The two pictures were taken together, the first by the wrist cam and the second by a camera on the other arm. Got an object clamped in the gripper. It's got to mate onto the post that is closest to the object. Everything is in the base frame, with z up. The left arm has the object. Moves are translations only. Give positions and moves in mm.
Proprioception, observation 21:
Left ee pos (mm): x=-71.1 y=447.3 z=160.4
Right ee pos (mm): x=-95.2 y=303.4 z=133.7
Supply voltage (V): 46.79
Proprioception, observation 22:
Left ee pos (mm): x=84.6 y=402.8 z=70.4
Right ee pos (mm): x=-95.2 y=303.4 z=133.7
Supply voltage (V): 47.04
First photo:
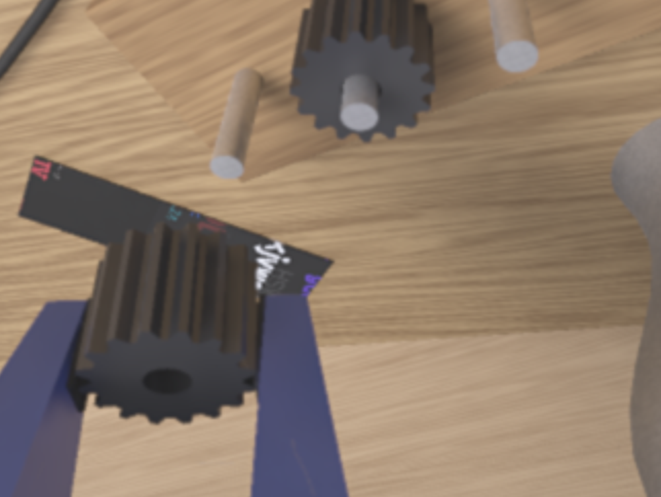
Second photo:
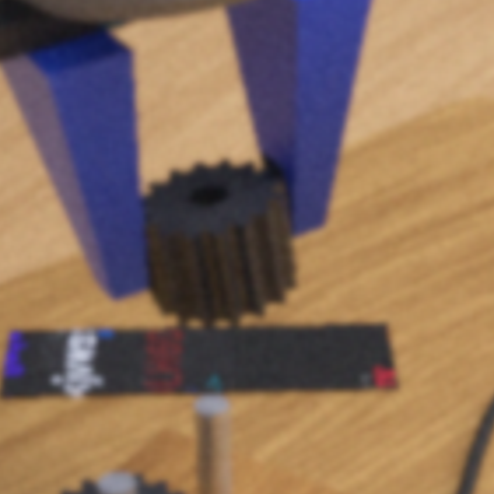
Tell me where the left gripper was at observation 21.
x=-71.1 y=447.3 z=160.4
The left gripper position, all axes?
x=84.6 y=402.8 z=70.4
